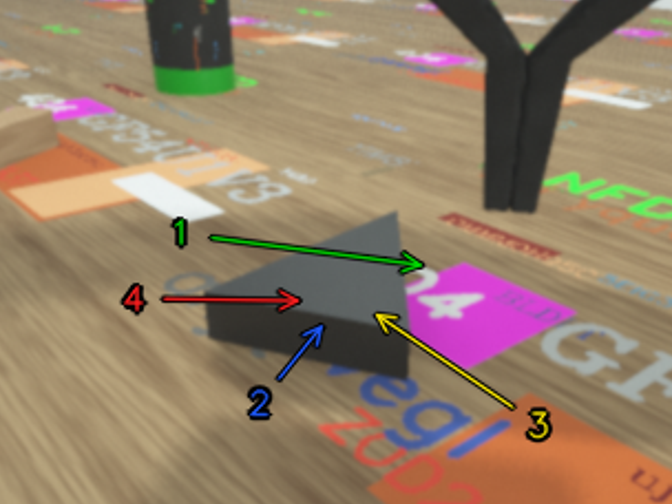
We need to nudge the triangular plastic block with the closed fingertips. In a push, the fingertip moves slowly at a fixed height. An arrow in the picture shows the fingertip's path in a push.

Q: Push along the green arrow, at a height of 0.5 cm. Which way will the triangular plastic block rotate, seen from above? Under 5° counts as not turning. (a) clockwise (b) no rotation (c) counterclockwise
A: a
